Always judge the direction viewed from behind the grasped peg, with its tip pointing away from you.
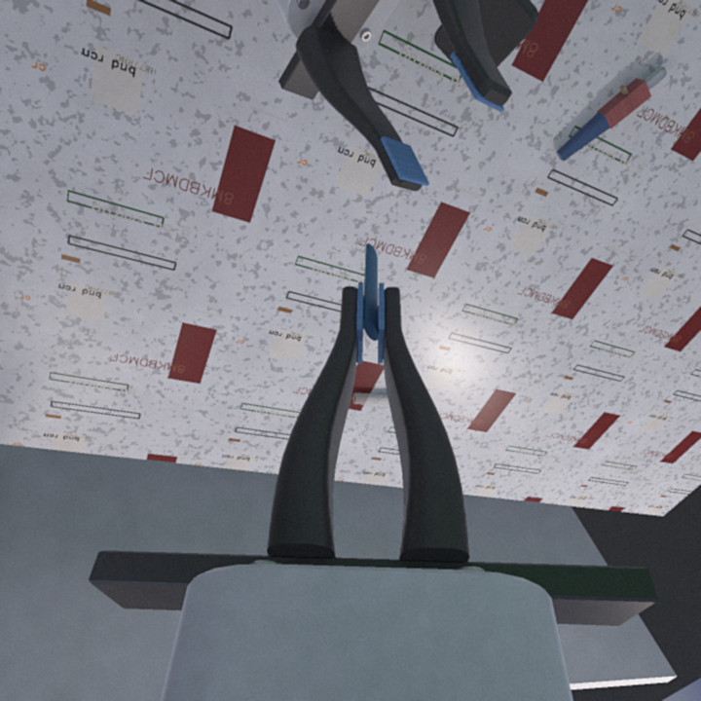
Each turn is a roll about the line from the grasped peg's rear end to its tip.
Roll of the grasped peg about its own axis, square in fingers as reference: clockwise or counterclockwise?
Counterclockwise
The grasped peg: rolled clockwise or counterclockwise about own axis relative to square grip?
Counterclockwise
